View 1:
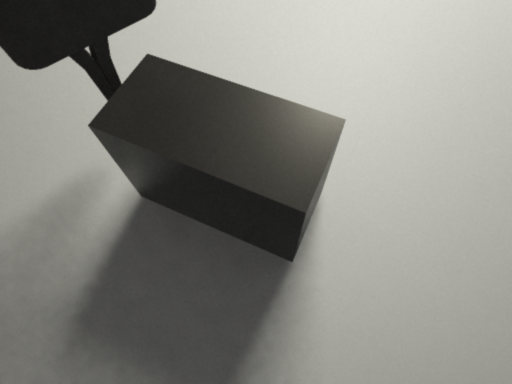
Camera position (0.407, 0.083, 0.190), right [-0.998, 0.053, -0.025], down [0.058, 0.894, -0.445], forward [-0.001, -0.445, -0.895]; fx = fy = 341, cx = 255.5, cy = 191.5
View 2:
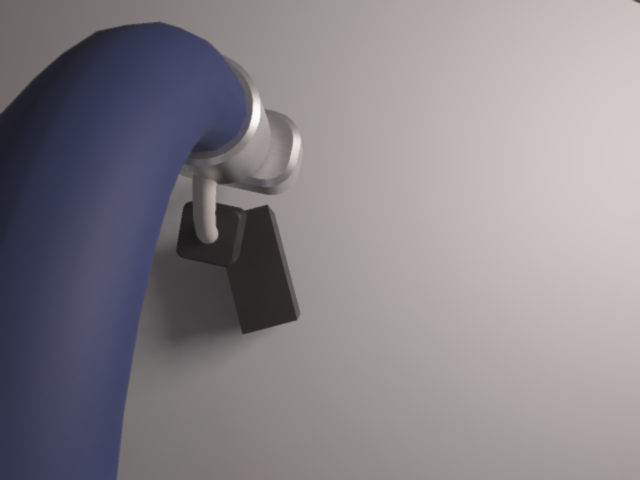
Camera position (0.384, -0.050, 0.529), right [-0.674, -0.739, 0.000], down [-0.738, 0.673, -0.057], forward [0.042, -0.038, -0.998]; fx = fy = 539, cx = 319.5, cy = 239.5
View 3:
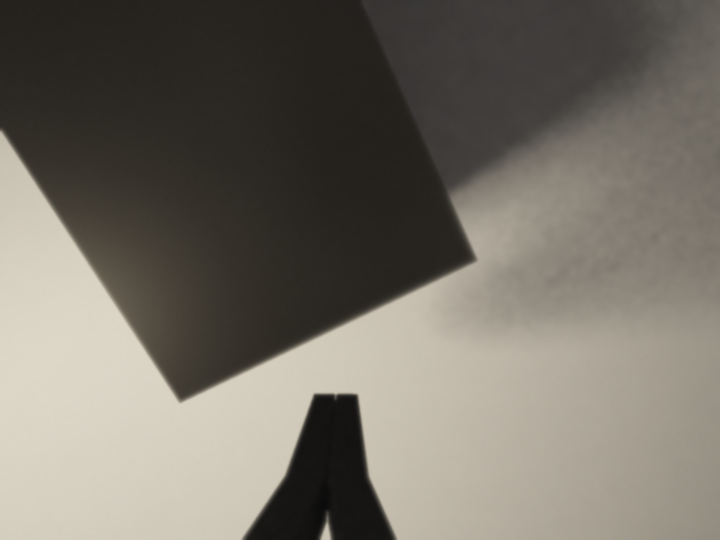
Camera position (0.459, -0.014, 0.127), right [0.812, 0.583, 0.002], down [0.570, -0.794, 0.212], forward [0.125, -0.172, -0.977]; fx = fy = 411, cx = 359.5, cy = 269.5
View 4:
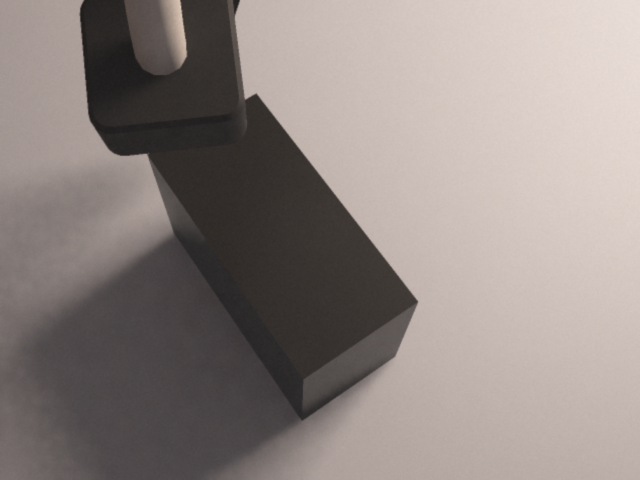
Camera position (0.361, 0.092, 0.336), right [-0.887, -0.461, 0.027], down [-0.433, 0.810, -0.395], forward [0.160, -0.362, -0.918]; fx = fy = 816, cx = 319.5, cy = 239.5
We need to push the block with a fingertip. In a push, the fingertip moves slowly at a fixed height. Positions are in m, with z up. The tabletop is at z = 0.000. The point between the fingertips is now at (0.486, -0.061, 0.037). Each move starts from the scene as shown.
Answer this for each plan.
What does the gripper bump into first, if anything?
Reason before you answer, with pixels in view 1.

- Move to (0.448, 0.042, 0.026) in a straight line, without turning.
Path of the gripper's tip: (115, 95) to (176, 271)
Height above the table: 0.037 m to 0.026 m
After 0.028 m, a finger hits the block at (123, 83).
Answer: The block

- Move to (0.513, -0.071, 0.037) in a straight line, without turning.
Path of the gripper's tip: (115, 95) to (73, 86)
Height above the table: 0.037 m to 0.037 m
Nothing is in the way.
Answer: Nothing

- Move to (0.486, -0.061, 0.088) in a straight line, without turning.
Path of the gripper's tip: (115, 95) to (70, 17)
Height above the table: 0.037 m to 0.088 m
Nothing is in the way.
Answer: Nothing
